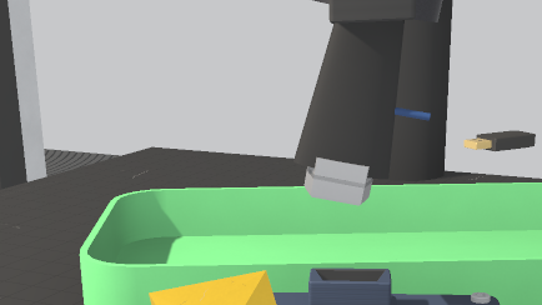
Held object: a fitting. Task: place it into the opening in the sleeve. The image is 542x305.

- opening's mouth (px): [350, 274]
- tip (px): [335, 197]
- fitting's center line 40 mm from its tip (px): [365, 47]
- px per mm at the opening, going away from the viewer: 1.1
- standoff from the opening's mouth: 22.4 mm
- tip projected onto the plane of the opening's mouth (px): [334, 276]
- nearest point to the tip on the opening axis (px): [351, 196]
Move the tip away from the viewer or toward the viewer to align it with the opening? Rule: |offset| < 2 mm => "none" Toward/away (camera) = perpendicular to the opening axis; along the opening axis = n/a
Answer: none
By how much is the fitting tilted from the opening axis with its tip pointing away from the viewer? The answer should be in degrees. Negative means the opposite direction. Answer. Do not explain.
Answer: +1
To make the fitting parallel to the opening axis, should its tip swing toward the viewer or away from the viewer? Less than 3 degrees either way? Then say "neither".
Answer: neither
